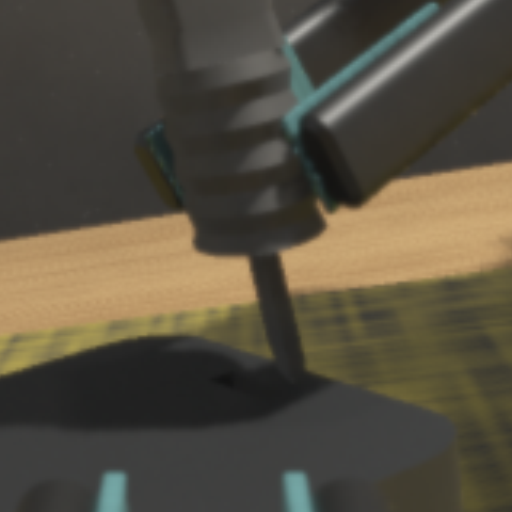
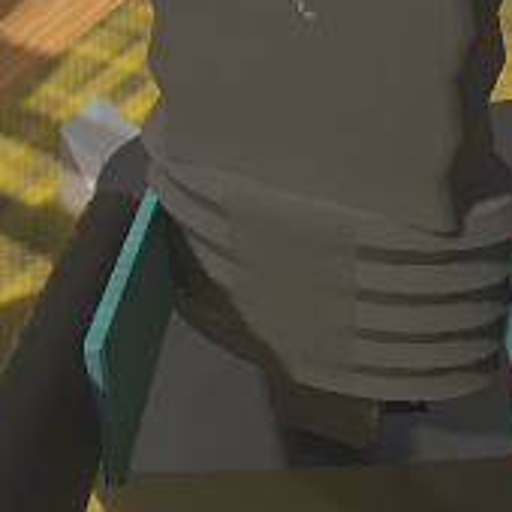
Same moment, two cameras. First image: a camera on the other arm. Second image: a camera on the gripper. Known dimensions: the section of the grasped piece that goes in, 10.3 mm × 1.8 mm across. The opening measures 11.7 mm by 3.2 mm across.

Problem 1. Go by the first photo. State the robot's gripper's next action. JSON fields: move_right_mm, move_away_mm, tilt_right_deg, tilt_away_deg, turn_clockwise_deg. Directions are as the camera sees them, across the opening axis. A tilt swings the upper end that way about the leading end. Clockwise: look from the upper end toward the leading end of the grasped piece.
{"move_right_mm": -4.8, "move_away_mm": 1.1, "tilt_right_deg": 6, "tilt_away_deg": -3, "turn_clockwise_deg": -22}
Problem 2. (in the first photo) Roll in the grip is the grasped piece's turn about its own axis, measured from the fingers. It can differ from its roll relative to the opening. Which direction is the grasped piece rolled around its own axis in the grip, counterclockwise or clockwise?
clockwise
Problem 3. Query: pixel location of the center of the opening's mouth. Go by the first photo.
(248, 385)
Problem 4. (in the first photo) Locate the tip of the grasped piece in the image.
(292, 376)
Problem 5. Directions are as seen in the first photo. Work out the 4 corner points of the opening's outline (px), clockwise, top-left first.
(207, 379), (231, 371), (291, 392), (266, 401)
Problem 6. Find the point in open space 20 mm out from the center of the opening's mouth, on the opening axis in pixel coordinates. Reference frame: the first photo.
(222, 203)
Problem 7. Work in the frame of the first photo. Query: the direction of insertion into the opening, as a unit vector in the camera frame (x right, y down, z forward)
[0.14, 0.94, 0.31]
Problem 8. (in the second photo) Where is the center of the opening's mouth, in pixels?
(363, 401)
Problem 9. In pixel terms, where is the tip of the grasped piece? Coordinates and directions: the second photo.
(325, 430)
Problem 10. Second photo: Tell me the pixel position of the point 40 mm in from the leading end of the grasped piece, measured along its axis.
(326, 63)
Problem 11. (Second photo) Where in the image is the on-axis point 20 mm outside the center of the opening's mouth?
(345, 263)
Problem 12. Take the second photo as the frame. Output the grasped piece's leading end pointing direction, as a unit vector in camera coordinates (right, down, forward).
[-0.02, 0.79, 0.61]
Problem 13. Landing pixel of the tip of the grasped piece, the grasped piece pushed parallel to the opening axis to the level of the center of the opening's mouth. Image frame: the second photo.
(326, 435)
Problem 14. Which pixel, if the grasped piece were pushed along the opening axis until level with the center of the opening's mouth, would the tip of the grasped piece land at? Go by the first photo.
(292, 382)
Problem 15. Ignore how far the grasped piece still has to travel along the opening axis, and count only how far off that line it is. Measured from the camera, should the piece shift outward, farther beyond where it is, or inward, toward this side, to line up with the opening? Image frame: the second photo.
Outward
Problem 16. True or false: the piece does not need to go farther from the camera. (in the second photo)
False
